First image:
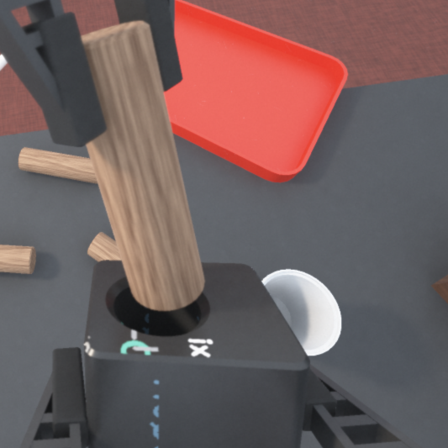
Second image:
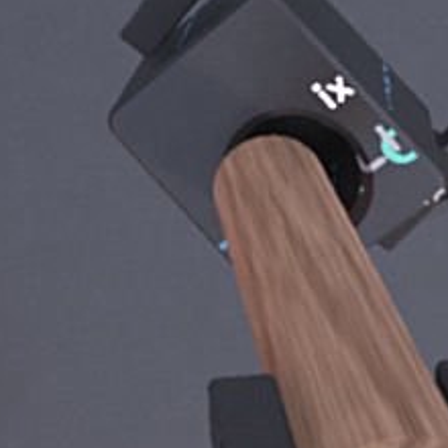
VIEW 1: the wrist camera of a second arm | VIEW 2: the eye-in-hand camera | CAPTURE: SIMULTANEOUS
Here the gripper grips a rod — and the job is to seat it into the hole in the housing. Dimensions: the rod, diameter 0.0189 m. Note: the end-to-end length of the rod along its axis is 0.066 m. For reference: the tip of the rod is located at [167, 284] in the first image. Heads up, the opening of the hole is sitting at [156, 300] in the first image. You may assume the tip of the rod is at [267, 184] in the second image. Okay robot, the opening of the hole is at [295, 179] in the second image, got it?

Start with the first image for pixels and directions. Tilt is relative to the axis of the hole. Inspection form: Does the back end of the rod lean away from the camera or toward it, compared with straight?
The back end leans 12° toward the camera.
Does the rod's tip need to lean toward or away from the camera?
It needs to lean toward the camera.
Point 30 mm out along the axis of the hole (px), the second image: [284, 277]
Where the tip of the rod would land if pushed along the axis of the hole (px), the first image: [167, 293]
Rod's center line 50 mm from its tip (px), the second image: [356, 405]
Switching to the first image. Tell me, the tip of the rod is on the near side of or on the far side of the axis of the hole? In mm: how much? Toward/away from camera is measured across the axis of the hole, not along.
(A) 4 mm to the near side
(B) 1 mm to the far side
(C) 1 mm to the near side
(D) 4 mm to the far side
D
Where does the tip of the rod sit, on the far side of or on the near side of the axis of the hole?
Far side
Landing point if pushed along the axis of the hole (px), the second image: [269, 177]
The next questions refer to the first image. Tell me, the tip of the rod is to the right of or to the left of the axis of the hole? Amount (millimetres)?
Right, 3 mm
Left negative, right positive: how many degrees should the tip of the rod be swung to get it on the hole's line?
-12°
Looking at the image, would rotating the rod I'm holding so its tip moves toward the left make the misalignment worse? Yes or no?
No
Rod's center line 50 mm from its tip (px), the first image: [120, 106]
